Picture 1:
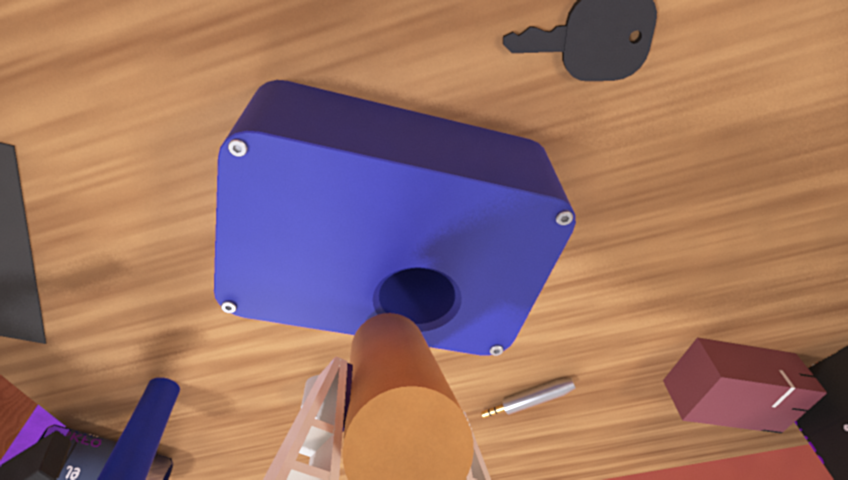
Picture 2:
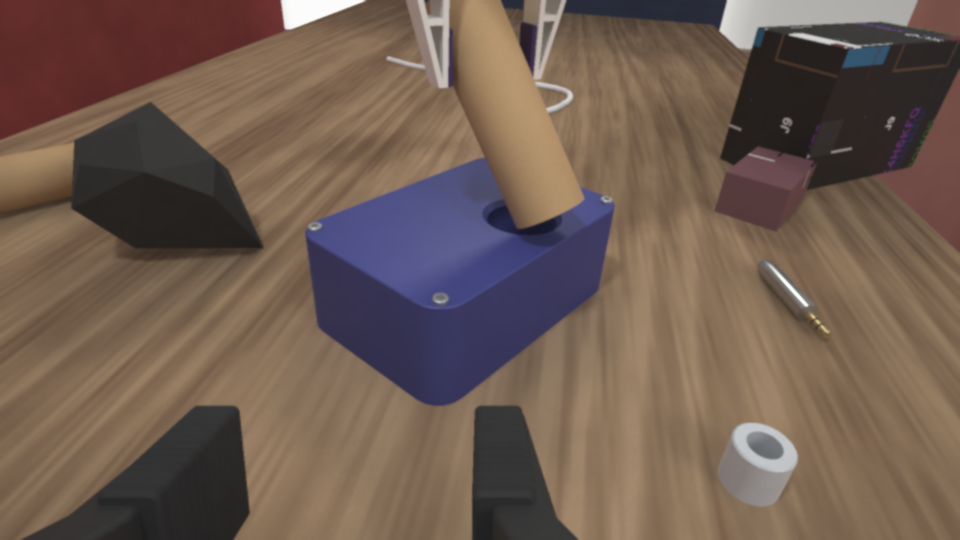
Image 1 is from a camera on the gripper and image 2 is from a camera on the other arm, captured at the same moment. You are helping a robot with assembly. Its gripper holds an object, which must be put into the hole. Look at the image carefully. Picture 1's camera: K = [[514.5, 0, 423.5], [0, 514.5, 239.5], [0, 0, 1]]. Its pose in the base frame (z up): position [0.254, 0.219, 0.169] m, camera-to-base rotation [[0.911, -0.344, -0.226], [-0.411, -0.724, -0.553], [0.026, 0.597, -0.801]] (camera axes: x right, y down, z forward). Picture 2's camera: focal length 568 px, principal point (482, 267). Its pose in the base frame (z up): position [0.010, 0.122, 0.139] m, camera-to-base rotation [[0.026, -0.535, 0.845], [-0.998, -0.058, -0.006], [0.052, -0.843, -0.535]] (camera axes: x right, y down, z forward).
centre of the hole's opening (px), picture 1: (417, 301)
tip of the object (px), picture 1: (388, 350)
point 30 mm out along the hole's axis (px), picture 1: (418, 371)
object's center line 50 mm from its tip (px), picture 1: (398, 401)
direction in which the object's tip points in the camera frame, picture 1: [-0.12, -0.04, 0.99]
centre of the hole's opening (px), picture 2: (522, 215)
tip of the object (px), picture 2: (550, 212)
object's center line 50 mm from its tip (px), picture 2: (490, 77)
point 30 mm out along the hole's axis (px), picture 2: (529, 140)
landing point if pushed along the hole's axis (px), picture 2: (547, 236)
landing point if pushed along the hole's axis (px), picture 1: (389, 330)

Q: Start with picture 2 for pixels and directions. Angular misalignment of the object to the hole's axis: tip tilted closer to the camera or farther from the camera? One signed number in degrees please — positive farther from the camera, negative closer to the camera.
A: -18

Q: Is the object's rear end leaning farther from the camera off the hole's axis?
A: yes

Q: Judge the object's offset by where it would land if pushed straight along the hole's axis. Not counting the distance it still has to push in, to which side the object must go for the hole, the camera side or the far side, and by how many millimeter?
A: To the far side, 14.1 mm.

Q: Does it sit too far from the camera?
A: No.

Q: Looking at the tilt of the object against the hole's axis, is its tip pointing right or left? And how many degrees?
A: right, 30°

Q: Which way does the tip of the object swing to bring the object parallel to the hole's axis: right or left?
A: left
